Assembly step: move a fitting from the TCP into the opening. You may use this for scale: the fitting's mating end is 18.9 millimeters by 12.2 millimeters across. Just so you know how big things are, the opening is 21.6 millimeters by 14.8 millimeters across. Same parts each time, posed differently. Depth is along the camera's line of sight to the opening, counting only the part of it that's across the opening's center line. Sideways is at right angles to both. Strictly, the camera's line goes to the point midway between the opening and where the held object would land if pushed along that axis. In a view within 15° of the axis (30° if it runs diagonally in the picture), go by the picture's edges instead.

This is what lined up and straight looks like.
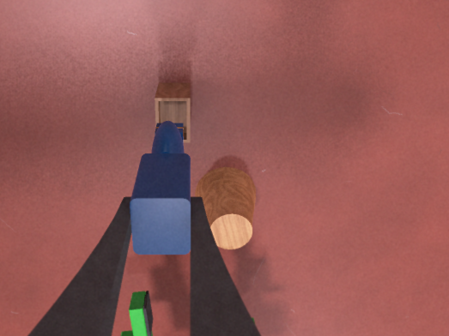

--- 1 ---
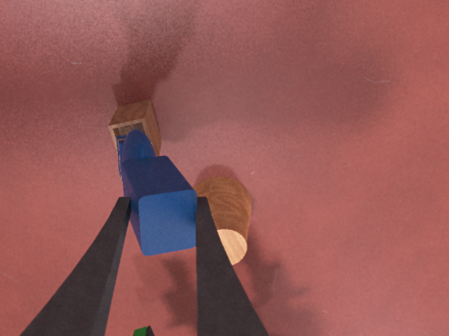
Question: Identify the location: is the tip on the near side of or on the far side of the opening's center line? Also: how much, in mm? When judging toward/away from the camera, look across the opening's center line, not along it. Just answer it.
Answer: Near side, 0.8 mm
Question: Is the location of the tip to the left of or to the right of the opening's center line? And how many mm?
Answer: Left, 0.4 mm
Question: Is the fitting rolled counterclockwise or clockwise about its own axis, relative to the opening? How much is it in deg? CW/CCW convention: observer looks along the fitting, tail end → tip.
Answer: Clockwise, 13°
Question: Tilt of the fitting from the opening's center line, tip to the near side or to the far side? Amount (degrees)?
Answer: Far side, 11°
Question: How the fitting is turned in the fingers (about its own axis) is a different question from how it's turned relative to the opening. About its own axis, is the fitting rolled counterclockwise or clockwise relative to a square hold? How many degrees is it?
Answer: Counterclockwise, 1°
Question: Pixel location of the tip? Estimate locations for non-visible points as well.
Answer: [130, 153]
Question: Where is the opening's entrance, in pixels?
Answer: [133, 145]
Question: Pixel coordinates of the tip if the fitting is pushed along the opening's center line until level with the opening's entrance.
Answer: [133, 143]
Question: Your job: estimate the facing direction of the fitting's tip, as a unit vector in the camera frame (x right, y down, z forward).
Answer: [-0.30, -0.36, 0.88]

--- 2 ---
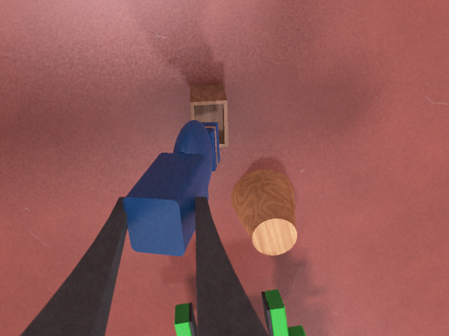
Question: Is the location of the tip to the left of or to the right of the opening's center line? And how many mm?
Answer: Left, 2.1 mm
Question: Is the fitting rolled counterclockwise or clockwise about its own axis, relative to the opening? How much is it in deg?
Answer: Counterclockwise, 2°
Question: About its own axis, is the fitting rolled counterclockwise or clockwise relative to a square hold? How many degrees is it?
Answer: Counterclockwise, 5°
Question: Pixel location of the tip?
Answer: [206, 140]
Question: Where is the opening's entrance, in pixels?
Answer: [209, 125]
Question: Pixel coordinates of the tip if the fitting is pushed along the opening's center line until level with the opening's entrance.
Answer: [205, 125]
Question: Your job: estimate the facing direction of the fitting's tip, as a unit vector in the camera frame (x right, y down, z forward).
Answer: [0.27, -0.46, 0.84]

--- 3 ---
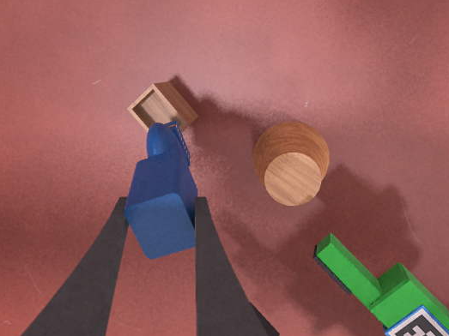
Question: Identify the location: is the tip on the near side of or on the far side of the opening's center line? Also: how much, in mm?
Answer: Near side, 2.8 mm
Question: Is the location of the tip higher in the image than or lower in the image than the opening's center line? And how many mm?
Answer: Lower, 13.8 mm
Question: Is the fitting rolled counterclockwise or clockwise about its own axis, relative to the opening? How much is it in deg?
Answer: Clockwise, 23°
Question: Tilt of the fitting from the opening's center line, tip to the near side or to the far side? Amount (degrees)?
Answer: Far side, 4°
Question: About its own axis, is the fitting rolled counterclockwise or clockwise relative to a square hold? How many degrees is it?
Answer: Counterclockwise, 20°
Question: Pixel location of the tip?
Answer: [171, 141]
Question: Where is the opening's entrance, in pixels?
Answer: [156, 116]
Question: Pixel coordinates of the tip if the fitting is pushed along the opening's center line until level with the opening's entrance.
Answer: [175, 138]
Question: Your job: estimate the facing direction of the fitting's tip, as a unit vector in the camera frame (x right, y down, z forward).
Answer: [0.00, -0.46, 0.89]

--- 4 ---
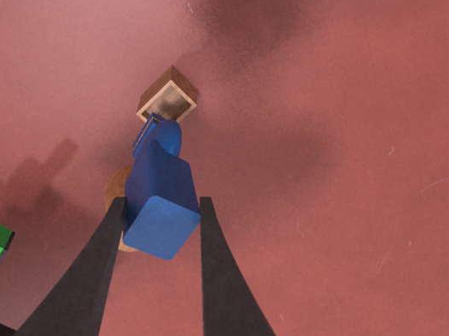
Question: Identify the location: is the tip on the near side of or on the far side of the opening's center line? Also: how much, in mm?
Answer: Far side, 5.5 mm
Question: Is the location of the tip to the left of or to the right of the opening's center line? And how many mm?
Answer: Left, 4.7 mm
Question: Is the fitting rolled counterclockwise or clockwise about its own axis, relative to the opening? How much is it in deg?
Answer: Counterclockwise, 14°
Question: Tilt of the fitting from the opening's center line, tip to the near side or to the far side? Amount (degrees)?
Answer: Near side, 2°
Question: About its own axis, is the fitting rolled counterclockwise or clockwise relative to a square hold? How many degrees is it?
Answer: Clockwise, 32°
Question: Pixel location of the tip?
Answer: [153, 133]
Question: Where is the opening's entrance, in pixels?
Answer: [166, 109]
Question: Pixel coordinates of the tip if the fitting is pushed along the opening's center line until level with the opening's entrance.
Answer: [155, 118]
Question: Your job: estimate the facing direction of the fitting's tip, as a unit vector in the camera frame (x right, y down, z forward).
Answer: [-0.11, -0.52, 0.85]
